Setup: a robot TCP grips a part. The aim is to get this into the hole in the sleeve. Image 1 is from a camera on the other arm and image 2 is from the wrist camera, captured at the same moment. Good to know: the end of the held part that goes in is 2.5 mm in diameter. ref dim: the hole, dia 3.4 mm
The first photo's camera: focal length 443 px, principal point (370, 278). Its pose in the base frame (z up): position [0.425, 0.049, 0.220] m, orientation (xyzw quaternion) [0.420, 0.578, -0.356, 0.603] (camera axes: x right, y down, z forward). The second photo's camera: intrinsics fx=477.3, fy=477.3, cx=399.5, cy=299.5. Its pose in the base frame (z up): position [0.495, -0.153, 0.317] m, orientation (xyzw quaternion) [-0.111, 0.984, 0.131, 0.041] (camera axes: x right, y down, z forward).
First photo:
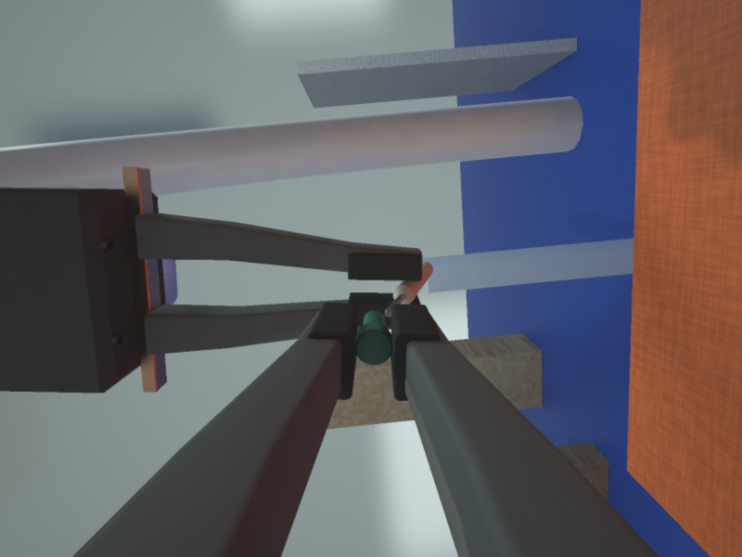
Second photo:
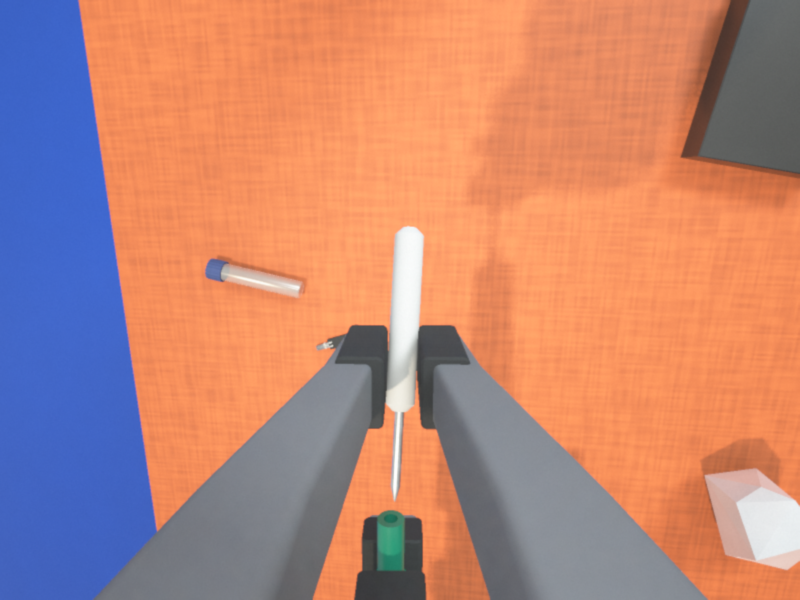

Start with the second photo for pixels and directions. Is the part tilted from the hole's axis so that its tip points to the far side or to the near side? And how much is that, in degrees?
near side, 16°
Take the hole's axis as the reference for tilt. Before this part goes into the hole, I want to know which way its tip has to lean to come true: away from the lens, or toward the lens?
Away from the lens
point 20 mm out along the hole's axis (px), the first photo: (374, 304)
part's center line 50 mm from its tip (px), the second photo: (405, 303)
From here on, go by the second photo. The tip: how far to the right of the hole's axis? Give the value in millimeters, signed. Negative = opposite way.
1
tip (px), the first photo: (385, 316)
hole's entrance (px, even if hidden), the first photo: (374, 320)
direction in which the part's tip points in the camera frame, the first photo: [-0.29, 0.23, -0.93]
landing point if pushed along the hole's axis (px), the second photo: (394, 509)
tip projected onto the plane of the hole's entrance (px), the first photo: (385, 318)
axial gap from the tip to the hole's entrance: 2 mm
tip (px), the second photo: (394, 501)
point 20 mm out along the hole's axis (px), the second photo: (390, 443)
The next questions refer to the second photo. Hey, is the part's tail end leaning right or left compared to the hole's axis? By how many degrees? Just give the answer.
right, 3°
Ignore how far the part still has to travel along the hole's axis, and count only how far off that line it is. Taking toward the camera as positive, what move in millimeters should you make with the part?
4 mm
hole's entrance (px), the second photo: (390, 518)
